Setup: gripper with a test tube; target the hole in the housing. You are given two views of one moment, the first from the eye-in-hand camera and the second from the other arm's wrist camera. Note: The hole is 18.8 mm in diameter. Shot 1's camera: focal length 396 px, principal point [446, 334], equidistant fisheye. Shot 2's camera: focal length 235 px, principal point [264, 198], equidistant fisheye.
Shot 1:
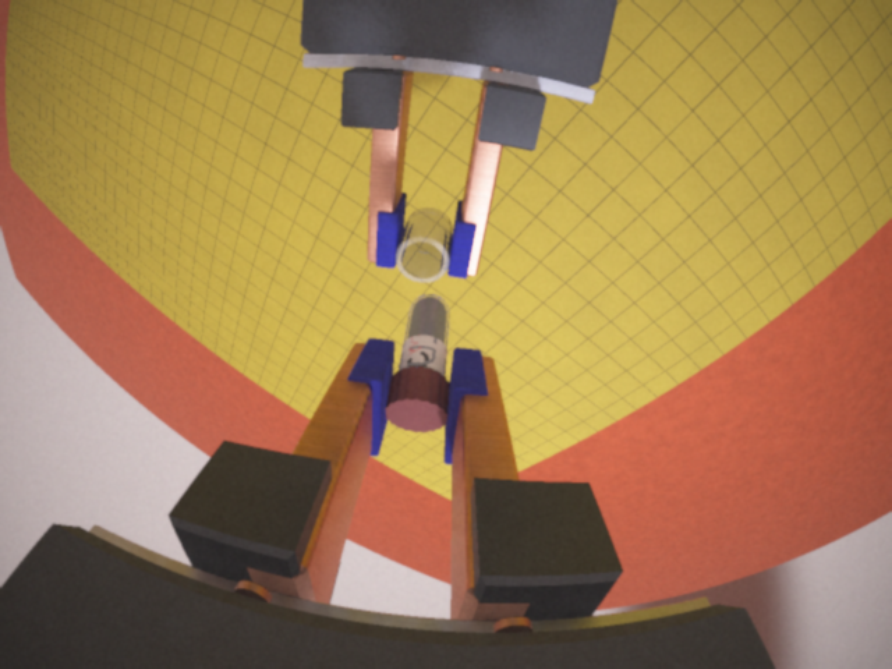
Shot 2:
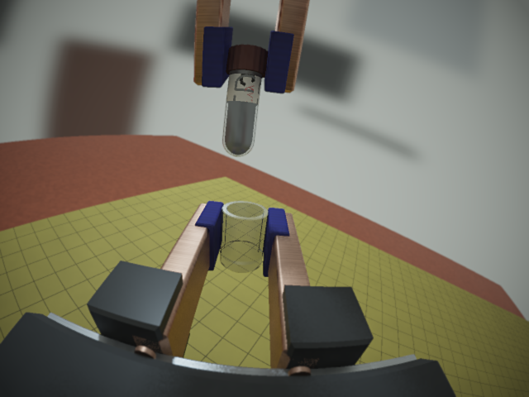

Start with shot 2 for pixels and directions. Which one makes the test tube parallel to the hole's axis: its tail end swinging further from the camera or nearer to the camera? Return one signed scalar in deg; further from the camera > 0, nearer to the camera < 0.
-4
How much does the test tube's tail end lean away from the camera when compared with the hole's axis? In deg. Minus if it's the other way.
4
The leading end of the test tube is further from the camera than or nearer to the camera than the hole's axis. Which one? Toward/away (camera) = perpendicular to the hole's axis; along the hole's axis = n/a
Further
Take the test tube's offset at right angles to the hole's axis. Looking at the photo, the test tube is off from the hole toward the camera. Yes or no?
No
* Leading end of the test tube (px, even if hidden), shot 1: [431, 300]
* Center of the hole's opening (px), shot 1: [422, 260]
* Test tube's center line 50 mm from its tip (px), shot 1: [416, 413]
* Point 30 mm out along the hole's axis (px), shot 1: [413, 303]
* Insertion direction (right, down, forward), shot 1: [0.06, -0.67, 0.74]
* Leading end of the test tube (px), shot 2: [236, 156]
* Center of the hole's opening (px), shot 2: [245, 209]
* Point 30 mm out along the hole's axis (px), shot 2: [251, 149]
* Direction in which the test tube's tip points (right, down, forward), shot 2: [-0.11, 0.96, 0.26]
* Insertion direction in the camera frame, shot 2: [-0.12, 0.94, 0.33]
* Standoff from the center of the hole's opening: 26.0 mm
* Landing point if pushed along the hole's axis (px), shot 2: [232, 207]
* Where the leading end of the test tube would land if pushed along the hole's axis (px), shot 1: [436, 264]
